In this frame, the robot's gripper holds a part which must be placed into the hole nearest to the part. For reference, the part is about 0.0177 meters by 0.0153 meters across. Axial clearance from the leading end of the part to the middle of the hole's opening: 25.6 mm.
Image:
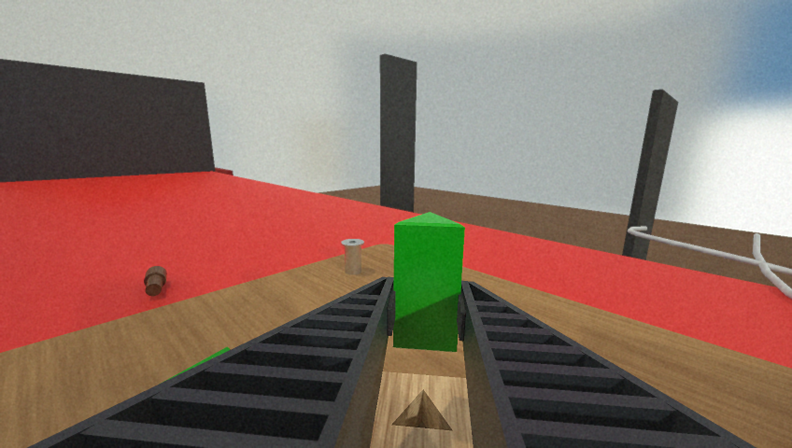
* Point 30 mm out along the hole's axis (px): [425, 327]
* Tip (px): [424, 340]
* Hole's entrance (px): [422, 413]
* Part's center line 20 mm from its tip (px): [427, 277]
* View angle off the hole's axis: 46°
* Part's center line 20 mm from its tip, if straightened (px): [427, 277]
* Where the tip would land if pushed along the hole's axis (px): [422, 413]
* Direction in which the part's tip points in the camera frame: [-0.01, 0.97, 0.24]

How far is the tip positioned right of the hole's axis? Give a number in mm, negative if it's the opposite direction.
0.0
